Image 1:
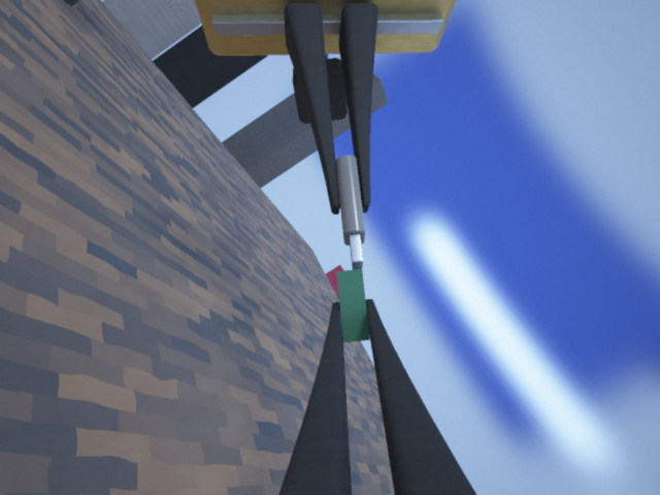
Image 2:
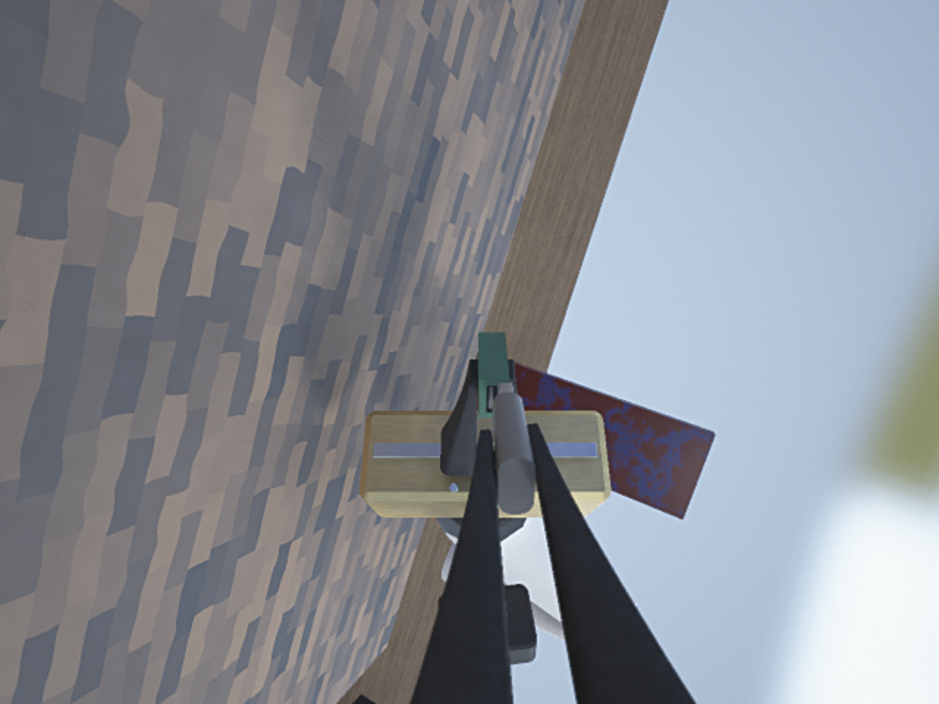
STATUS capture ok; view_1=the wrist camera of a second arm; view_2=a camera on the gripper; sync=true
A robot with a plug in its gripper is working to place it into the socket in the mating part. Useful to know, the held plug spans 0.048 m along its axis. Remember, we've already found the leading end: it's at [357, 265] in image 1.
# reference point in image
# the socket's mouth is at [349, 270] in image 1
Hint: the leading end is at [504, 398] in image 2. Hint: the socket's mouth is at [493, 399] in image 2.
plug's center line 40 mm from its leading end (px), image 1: [348, 181]
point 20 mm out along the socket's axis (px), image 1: [344, 222]
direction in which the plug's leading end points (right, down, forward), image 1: [0.08, 0.94, -0.32]
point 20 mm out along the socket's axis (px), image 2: [495, 442]
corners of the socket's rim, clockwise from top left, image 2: [486, 385], [501, 385], [500, 413], [485, 413]
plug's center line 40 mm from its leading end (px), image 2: [513, 467]
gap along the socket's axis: 1.6 mm
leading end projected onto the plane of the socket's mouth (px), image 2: [504, 395]
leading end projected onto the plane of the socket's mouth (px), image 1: [358, 269]
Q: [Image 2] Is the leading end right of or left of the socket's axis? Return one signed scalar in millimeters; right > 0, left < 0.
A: 3.8
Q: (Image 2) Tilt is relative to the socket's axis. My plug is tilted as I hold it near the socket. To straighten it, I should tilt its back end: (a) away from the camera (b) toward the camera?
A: a
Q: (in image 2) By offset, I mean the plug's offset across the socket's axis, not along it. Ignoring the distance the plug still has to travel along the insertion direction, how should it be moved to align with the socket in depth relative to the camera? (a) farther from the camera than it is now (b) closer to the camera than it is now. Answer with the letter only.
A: a
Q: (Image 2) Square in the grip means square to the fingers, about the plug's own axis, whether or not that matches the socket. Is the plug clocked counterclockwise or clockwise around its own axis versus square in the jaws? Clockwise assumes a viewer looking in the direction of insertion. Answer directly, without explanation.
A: clockwise
